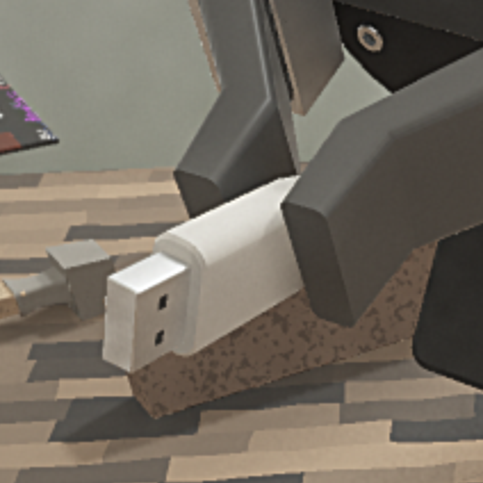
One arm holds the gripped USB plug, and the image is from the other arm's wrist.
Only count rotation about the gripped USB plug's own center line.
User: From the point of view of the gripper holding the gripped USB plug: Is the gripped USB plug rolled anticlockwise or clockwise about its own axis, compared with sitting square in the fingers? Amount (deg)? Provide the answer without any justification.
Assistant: anticlockwise, 11°
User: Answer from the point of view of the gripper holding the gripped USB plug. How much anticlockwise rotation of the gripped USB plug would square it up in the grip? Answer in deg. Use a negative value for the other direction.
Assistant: -11
